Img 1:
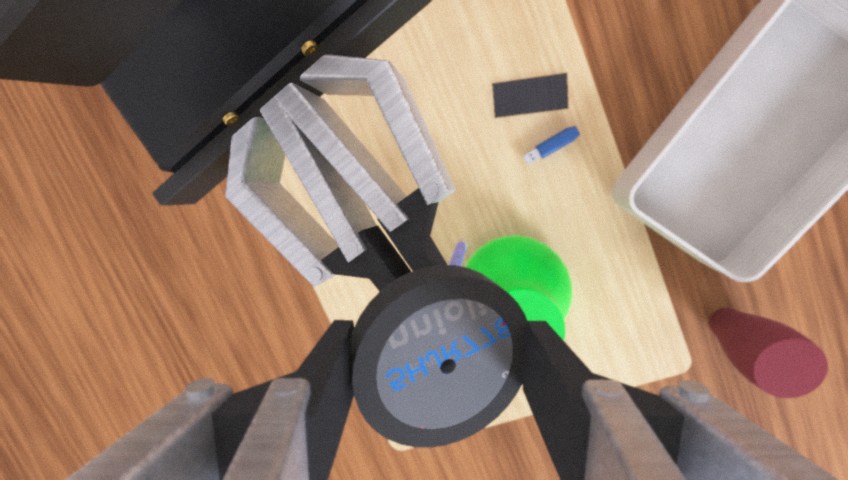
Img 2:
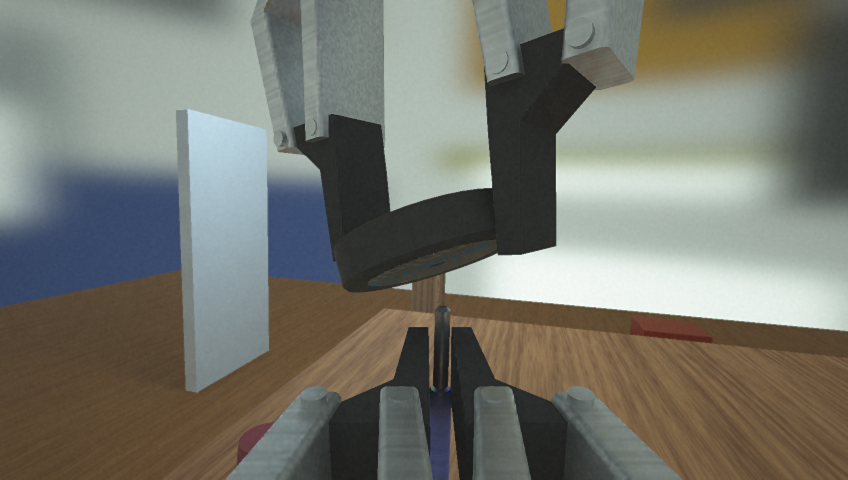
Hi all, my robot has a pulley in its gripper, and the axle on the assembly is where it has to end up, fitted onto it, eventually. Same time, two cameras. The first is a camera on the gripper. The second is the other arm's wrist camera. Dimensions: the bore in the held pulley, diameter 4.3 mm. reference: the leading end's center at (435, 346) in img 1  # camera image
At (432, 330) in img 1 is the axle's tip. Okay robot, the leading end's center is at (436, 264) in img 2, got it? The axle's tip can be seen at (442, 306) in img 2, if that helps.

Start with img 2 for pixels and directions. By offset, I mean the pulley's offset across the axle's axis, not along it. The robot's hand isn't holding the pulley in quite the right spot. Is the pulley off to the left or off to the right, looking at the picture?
It's off to the left.
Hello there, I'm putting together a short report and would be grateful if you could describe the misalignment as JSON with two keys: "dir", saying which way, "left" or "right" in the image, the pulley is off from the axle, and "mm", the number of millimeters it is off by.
{"dir": "left", "mm": 1.8}
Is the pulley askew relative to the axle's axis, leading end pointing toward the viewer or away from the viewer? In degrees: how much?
Toward, 19°
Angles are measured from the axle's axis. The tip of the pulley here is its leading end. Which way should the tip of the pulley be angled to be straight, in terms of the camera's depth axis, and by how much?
Away from the camera, 19°
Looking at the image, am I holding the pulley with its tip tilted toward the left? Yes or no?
No
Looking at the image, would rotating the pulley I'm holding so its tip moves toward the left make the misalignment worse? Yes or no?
No
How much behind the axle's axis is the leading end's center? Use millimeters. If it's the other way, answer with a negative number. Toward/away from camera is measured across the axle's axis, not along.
1.2
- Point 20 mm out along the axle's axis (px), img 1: (421, 362)
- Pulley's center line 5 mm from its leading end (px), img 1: (441, 356)
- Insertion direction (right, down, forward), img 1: [0.15, -0.20, 0.97]
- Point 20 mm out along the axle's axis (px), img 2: (445, 228)
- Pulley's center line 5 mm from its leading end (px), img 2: (431, 246)
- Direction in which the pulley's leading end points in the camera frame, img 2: [0.29, 0.94, -0.20]
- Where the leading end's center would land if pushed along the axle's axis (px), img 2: (435, 305)
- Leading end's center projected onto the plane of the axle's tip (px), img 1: (439, 331)
